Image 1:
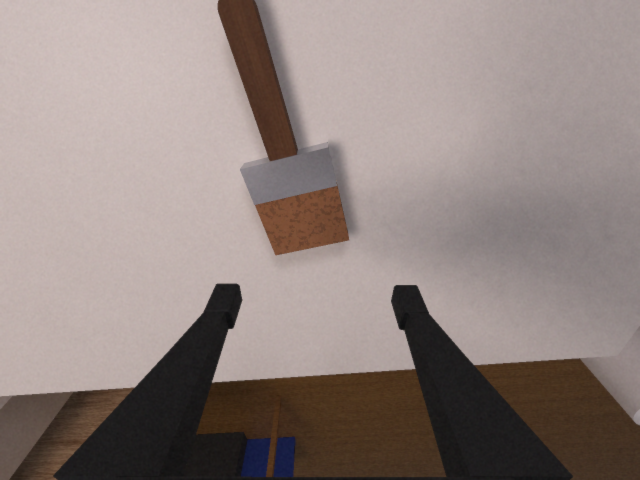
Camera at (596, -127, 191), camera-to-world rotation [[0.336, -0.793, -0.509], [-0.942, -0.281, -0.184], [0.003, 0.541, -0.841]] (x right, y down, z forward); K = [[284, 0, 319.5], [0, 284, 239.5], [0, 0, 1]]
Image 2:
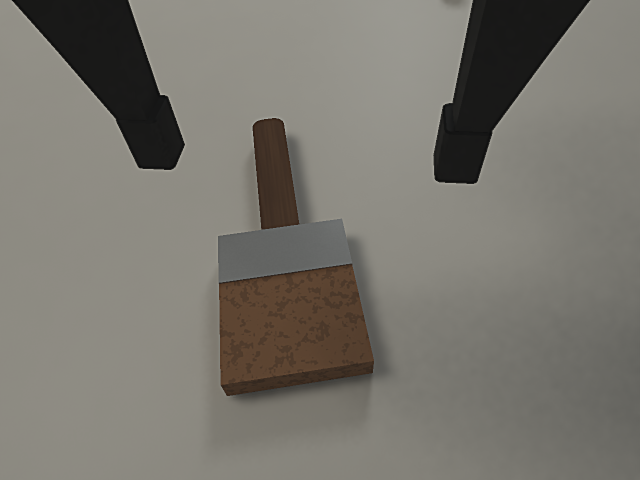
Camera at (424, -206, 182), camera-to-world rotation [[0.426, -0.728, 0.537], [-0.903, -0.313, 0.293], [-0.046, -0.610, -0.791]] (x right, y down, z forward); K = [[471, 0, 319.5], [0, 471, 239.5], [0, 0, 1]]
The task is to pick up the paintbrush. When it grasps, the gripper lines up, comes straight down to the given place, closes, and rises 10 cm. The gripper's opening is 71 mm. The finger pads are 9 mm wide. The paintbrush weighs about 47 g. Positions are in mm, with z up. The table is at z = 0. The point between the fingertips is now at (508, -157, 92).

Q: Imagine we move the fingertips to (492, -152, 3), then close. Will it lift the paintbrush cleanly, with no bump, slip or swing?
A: Yes

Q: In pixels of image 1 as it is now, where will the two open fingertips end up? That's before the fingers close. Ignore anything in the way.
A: (257, 223) and (351, 224)

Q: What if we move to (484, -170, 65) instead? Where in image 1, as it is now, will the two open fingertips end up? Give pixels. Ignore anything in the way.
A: (265, 293) and (383, 294)

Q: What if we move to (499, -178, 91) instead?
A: (280, 313) and (421, 314)
